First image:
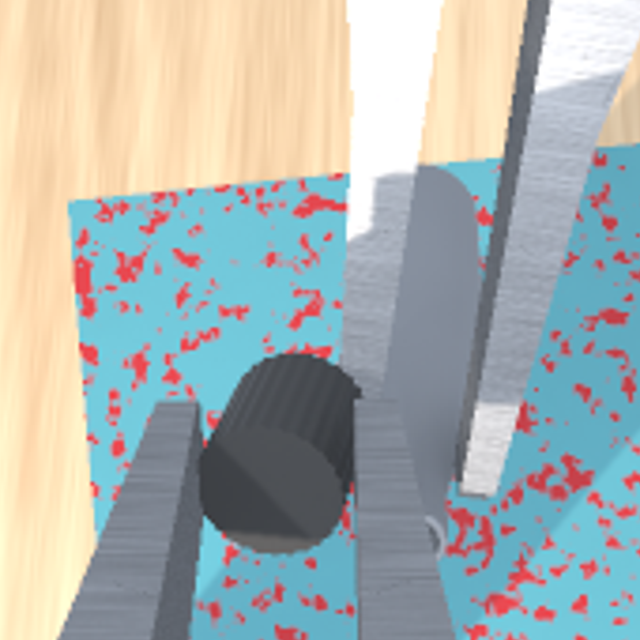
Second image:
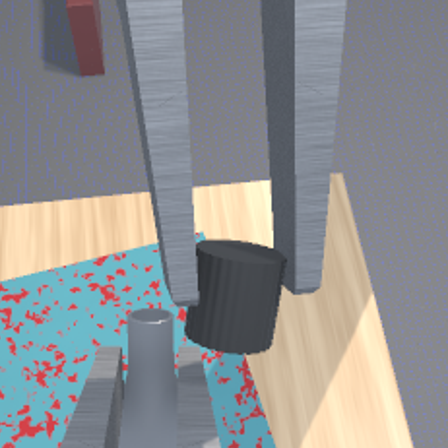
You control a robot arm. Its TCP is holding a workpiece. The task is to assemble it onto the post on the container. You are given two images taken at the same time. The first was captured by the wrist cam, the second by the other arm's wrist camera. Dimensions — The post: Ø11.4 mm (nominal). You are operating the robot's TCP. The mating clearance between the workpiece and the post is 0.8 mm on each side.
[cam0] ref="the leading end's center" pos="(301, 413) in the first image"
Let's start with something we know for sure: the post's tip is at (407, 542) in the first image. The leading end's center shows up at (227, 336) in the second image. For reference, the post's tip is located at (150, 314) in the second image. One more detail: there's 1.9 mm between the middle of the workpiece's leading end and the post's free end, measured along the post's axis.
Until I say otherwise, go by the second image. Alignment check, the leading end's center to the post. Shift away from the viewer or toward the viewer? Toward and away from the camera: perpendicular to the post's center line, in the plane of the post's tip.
away

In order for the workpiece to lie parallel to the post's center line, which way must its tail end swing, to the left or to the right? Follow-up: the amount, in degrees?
7° left

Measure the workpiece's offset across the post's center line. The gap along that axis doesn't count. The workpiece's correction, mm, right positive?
-18 mm

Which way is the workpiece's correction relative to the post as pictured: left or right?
Left
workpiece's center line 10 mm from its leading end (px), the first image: (284, 453)
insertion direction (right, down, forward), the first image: [0.07, -0.49, 0.87]
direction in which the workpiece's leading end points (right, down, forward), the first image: [0.19, -0.45, 0.87]
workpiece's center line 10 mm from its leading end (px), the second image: (234, 292)
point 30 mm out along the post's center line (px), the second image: (148, 191)
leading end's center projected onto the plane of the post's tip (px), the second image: (227, 345)
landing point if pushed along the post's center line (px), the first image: (302, 406)
